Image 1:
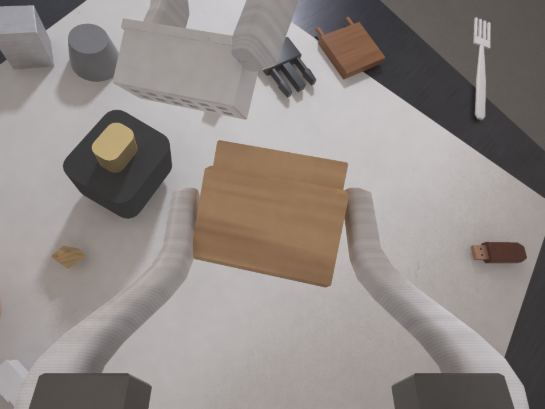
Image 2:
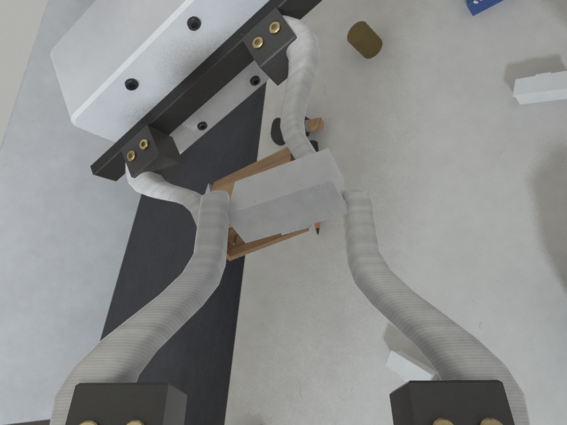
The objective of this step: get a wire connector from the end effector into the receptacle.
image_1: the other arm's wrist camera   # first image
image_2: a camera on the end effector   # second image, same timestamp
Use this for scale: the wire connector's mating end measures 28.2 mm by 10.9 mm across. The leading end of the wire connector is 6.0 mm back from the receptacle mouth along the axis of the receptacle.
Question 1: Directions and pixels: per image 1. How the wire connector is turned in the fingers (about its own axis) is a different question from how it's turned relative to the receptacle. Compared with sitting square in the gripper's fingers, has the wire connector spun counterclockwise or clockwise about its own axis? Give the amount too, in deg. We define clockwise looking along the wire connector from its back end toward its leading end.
26° counterclockwise
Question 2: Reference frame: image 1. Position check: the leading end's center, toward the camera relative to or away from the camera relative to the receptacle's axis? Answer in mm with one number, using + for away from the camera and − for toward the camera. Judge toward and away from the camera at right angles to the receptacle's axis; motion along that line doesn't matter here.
-10.8
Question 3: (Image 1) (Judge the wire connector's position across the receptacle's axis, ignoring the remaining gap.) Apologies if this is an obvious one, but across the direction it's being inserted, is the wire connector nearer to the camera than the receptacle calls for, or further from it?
nearer
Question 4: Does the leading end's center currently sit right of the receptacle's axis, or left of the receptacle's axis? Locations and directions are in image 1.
Left
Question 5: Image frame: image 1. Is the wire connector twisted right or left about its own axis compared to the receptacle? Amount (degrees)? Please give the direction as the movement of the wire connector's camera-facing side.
4° left
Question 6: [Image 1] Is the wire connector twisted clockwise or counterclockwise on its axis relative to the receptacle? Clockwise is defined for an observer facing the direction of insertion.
Clockwise
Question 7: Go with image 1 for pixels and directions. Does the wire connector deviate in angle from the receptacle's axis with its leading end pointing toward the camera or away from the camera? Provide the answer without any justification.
Toward
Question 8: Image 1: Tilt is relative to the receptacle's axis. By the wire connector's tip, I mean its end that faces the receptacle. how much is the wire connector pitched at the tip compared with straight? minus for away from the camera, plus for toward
+2°
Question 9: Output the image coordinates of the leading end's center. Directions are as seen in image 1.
(181, 102)
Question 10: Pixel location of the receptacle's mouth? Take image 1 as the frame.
(284, 153)
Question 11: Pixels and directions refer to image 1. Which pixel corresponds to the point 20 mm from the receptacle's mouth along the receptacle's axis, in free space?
(298, 77)
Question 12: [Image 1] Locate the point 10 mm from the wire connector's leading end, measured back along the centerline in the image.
(191, 58)
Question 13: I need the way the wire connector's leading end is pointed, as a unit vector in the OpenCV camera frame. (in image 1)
[-0.23, 0.97, 0.03]
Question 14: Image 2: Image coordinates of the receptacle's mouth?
(255, 232)
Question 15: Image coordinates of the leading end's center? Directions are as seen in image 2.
(288, 179)
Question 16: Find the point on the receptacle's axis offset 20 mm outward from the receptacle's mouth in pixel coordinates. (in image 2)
(247, 278)
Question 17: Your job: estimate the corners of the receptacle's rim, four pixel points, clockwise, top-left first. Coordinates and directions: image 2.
(210, 235), (283, 205), (301, 229), (230, 256)
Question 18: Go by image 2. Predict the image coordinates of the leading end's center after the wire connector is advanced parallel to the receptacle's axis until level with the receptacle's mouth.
(289, 167)
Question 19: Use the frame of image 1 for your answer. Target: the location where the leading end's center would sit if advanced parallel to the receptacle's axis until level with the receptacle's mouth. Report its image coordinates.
(177, 129)
